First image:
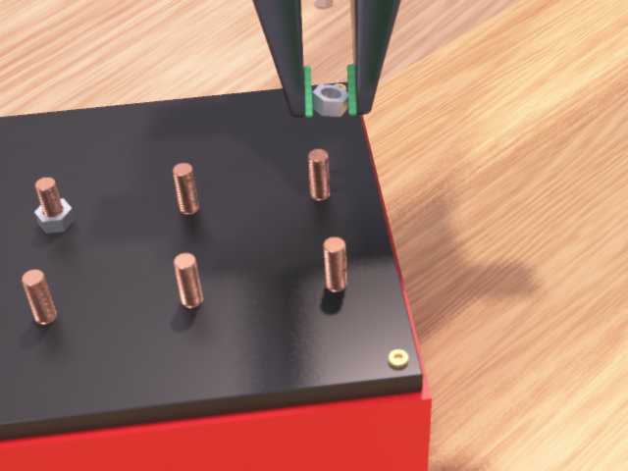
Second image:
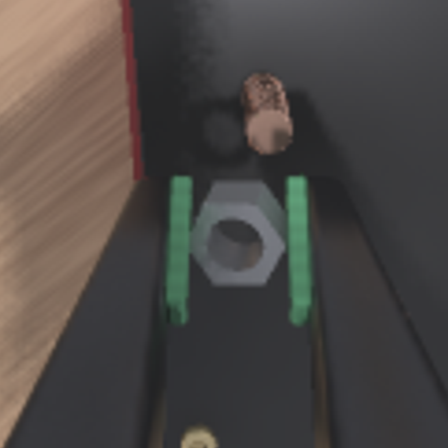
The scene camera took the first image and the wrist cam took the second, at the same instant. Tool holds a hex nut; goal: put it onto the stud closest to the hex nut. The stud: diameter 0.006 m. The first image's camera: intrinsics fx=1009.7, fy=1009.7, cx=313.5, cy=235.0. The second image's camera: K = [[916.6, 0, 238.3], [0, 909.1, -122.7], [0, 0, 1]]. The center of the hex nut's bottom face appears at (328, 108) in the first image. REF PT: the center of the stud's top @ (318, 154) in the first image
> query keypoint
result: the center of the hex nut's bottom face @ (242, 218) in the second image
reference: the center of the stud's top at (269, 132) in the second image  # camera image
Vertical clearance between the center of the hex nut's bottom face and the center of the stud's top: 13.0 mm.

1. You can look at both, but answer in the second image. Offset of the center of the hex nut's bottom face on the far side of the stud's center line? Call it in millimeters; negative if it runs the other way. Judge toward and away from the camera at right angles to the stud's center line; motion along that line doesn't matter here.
+4.6
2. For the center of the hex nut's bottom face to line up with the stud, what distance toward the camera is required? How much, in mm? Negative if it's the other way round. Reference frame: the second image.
+4.6
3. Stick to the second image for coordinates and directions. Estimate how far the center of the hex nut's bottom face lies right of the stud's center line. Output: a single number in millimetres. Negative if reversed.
-4.5
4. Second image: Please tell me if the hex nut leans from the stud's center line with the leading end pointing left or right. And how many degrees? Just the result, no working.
right, 12 deg
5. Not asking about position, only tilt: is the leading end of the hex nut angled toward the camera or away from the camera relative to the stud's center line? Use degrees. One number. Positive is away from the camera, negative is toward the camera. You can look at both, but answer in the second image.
-4
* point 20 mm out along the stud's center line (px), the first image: (315, 99)
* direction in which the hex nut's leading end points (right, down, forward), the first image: [-0.15, 0.79, 0.60]
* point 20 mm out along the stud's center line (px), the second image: (281, 203)
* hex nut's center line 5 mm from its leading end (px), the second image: (235, 244)
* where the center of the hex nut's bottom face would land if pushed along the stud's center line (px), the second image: (239, 171)
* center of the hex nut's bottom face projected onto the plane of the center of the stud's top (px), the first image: (330, 143)
